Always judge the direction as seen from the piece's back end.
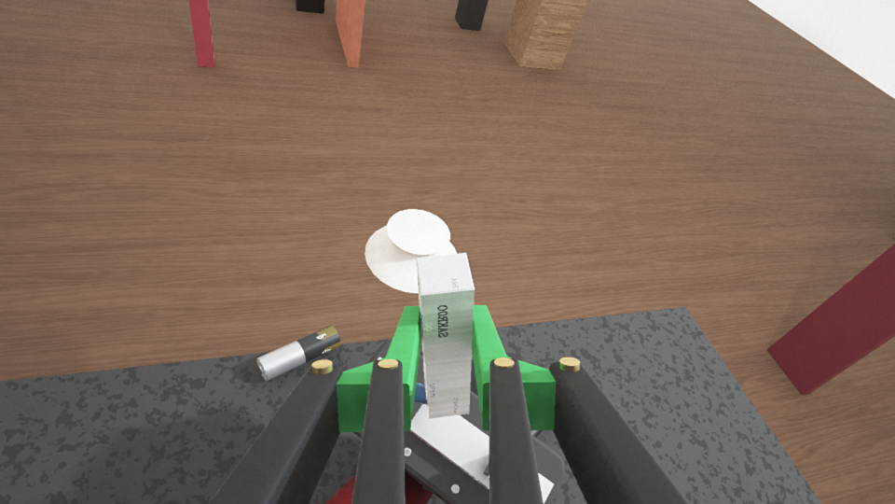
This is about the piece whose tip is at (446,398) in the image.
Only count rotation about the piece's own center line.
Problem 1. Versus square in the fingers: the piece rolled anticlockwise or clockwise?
anticlockwise
